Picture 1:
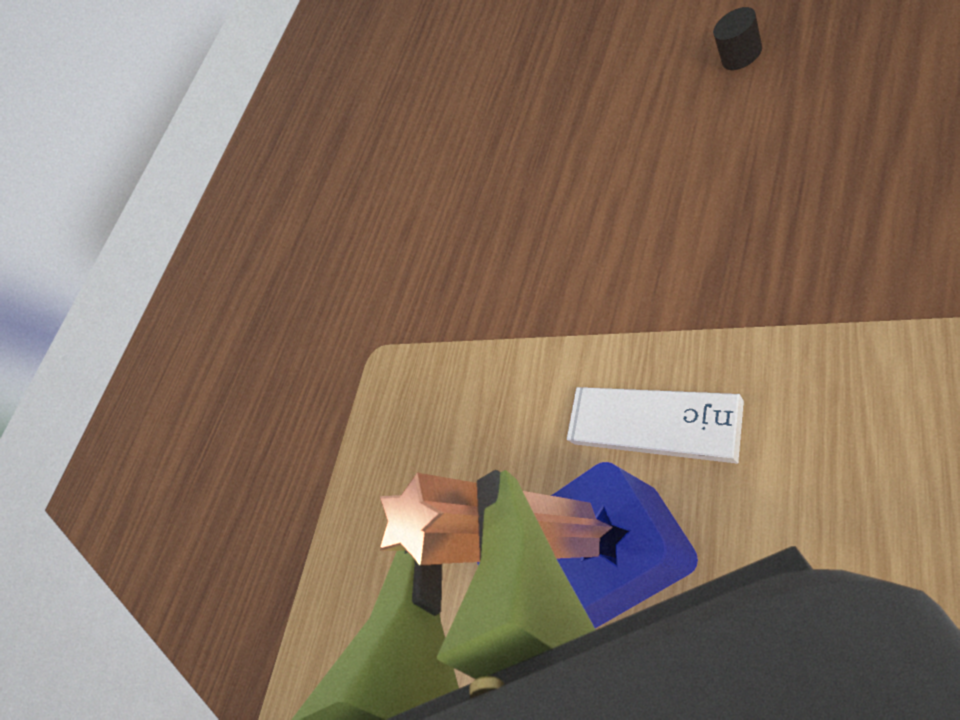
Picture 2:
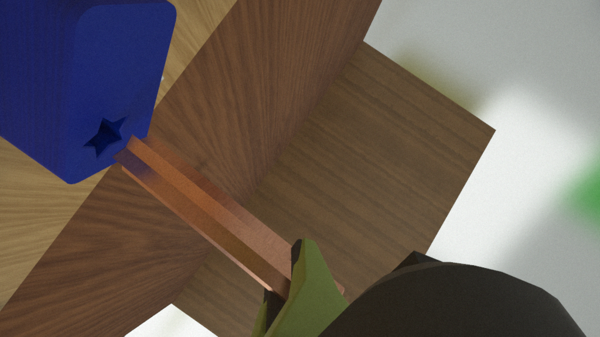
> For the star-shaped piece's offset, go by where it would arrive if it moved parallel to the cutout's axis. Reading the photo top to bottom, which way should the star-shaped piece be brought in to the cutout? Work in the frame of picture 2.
Toward the bottom
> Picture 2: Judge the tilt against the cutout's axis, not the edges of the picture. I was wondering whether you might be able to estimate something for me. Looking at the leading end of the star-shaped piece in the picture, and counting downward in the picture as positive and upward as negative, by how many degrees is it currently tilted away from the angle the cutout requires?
-4°
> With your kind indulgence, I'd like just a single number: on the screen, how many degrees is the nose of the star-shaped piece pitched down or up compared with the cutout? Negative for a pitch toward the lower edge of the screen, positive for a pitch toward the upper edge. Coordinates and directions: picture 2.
+4°
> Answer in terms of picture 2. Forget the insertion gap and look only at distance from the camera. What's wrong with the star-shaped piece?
Too far from the camera.
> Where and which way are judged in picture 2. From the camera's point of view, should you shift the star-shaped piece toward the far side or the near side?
The near side
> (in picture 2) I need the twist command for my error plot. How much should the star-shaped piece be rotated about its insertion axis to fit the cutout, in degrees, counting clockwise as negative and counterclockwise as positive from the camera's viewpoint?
5°
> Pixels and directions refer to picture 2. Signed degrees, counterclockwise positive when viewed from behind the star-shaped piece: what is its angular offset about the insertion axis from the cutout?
-5
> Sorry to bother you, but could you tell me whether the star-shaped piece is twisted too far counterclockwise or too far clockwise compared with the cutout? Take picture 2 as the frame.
Clockwise
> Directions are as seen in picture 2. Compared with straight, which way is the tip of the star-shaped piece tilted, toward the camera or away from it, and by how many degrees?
Away from the camera, 5°
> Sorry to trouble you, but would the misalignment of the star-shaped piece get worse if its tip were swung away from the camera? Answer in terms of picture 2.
Yes
